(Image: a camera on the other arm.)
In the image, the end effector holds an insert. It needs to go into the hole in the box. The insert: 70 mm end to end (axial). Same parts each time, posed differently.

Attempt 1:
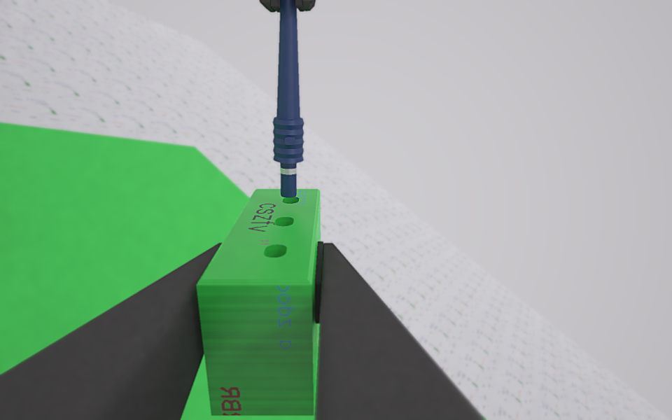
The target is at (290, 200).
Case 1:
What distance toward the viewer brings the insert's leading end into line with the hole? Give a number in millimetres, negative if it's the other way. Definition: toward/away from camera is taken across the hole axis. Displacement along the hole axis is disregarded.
-8
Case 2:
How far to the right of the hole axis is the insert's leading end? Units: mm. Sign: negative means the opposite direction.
-1
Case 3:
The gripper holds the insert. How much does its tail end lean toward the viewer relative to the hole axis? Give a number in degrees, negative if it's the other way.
-1
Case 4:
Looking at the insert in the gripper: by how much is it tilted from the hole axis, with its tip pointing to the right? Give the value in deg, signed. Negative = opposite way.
-2
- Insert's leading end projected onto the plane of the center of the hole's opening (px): (288, 206)
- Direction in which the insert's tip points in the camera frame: [-0.03, 0.95, 0.30]

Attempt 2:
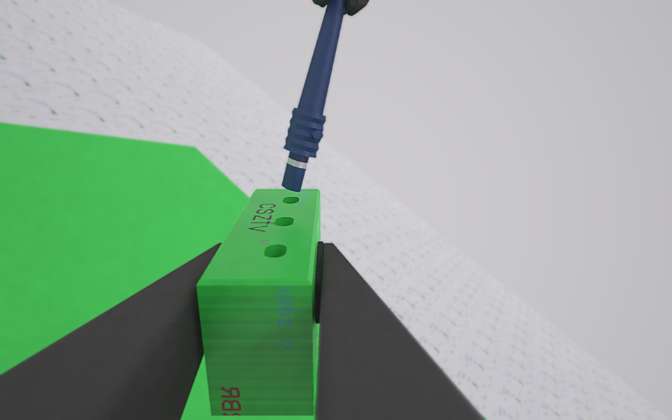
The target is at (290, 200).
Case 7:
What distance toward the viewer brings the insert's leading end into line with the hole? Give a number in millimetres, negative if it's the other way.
-12
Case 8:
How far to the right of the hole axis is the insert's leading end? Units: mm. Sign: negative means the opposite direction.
0
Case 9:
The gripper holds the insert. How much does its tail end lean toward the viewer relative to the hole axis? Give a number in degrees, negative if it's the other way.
-5
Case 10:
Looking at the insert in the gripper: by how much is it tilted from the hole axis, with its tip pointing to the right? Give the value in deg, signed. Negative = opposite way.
-15
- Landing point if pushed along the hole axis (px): (291, 210)
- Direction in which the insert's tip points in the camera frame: [-0.26, 0.95, 0.20]

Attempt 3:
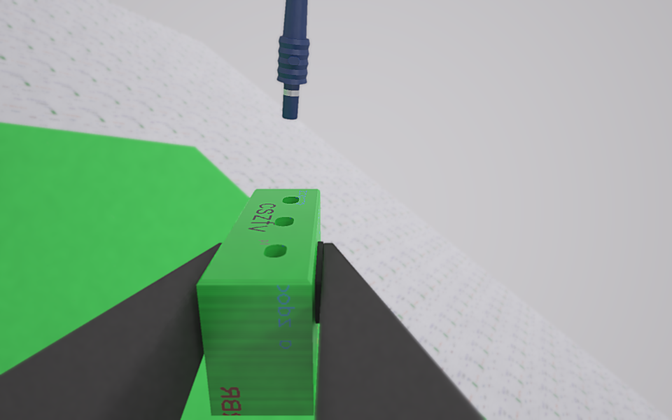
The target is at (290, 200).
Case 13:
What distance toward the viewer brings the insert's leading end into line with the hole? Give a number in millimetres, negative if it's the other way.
2
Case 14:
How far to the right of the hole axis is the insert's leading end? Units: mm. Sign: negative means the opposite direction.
1
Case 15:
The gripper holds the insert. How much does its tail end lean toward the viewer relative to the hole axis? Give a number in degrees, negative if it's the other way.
7
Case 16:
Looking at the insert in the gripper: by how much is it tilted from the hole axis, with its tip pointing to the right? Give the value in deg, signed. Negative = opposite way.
-5
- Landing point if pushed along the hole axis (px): (292, 198)
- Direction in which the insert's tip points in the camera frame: [-0.10, 0.90, 0.42]

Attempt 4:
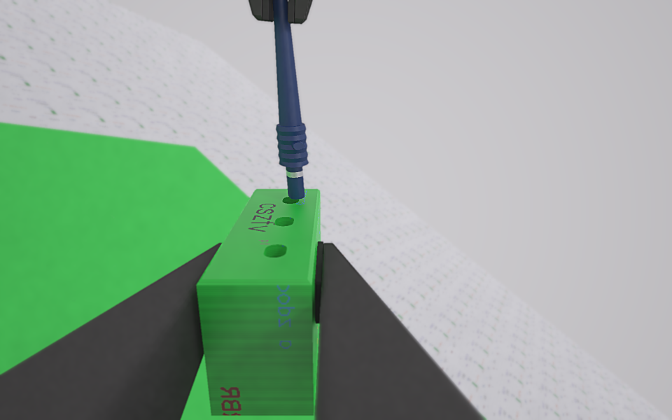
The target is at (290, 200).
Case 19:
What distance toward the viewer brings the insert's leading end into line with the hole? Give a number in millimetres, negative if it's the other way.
0
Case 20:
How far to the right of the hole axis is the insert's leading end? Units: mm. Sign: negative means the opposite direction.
2
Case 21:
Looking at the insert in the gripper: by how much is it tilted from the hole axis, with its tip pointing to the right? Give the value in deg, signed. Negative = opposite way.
3
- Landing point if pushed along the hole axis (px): (296, 200)
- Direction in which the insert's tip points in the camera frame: [0.05, 0.95, 0.32]

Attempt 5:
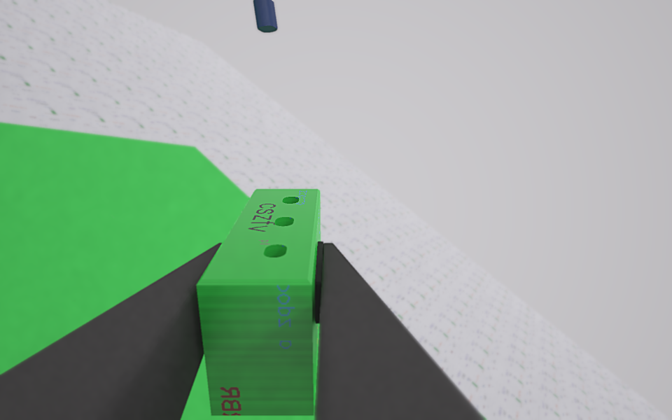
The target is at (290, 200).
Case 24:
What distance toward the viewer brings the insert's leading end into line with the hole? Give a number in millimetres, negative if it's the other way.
-6
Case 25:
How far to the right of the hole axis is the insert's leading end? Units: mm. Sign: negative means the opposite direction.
-6
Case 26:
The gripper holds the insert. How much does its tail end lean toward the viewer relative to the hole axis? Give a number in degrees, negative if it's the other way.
-12
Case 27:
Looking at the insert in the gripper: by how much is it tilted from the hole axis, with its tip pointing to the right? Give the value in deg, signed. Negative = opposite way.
6
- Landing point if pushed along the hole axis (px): (275, 205)
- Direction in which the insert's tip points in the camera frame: [0.14, 0.98, 0.13]

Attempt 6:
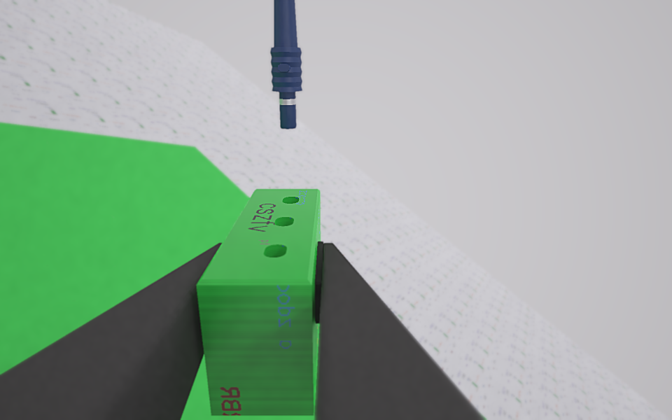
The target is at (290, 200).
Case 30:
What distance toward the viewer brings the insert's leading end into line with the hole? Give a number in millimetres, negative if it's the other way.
0
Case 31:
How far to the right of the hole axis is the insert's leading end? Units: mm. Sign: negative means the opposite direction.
0
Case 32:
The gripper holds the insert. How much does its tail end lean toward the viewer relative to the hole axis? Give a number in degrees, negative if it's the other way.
0
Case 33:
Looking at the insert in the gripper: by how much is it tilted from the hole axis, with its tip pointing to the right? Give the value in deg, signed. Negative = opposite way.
0
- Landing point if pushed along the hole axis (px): (290, 200)
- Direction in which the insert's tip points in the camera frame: [0.00, 0.95, 0.32]

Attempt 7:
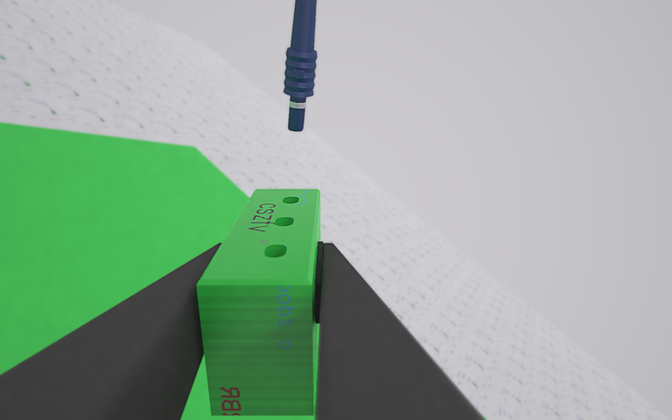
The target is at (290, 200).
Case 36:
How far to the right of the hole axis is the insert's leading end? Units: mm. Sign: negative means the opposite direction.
3
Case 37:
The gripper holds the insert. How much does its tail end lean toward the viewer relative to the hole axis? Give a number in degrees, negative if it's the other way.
8
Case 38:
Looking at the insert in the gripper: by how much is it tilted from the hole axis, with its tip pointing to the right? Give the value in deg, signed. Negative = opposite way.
-6
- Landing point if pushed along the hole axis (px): (297, 200)
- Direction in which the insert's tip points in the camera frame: [-0.12, 0.89, 0.44]

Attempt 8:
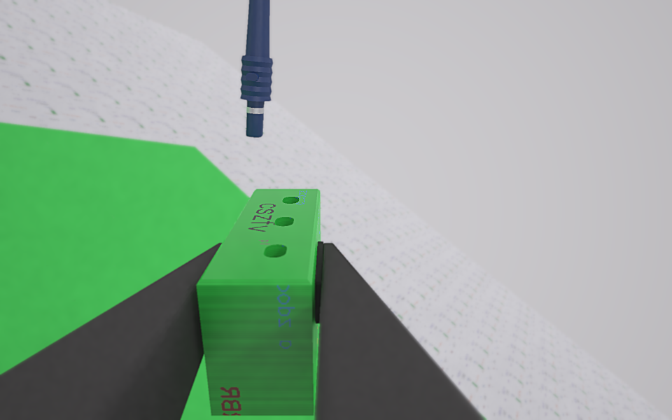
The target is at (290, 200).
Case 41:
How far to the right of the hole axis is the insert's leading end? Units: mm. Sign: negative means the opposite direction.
-12
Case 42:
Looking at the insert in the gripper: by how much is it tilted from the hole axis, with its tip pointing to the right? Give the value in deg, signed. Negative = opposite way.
-5
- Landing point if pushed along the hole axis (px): (258, 200)
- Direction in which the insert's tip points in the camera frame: [-0.09, 0.94, 0.31]
